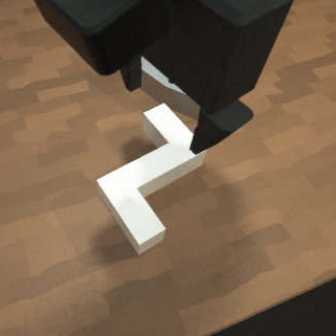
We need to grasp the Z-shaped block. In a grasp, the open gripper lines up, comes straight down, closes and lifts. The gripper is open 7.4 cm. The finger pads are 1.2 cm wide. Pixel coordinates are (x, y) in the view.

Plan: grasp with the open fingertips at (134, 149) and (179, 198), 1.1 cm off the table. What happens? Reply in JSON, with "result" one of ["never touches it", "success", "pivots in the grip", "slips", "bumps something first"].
{"result": "success"}
